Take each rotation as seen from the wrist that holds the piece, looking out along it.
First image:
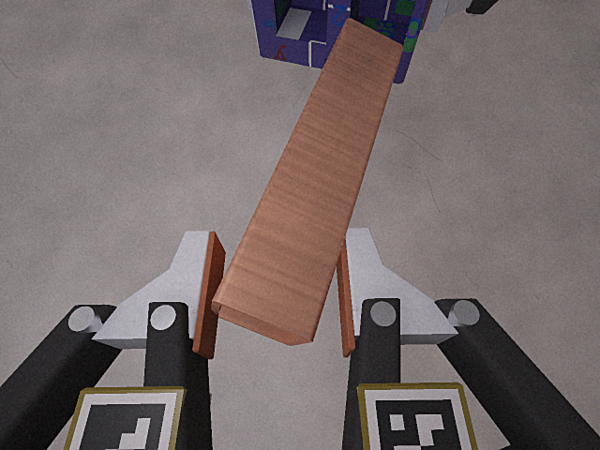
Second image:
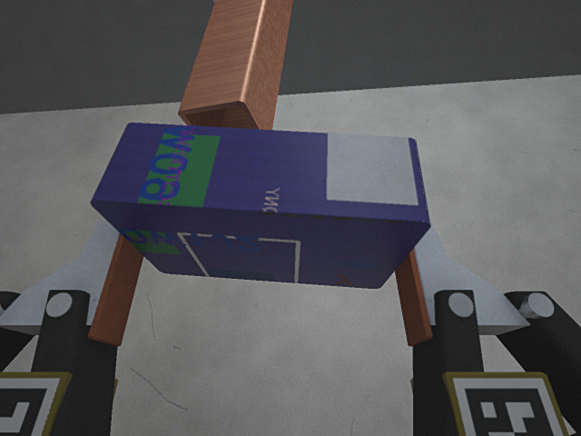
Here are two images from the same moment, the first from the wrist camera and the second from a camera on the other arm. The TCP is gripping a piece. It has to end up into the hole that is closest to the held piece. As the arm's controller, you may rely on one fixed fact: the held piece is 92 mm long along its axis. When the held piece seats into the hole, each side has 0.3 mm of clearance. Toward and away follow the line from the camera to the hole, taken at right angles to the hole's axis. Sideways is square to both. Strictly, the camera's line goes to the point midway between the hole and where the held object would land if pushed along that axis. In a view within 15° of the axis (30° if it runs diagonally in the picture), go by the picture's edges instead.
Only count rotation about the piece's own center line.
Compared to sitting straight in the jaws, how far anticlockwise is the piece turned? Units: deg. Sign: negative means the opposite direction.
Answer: -17
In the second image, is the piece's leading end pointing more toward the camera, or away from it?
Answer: Toward
